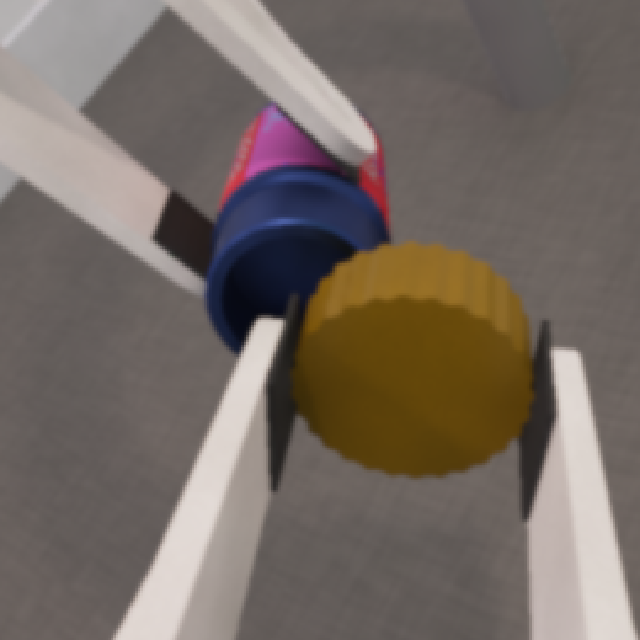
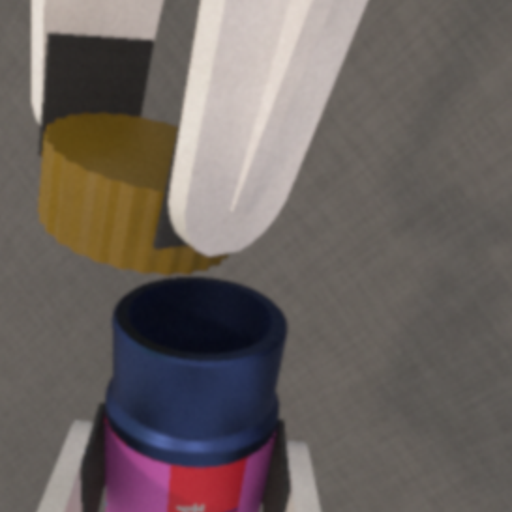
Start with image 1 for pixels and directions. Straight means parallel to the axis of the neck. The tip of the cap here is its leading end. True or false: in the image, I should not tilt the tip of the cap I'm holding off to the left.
False
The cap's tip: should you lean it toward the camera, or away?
away
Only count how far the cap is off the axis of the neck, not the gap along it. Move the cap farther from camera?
No
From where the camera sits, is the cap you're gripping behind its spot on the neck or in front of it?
Behind
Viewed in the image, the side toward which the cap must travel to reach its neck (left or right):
Left
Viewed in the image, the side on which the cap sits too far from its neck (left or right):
Right
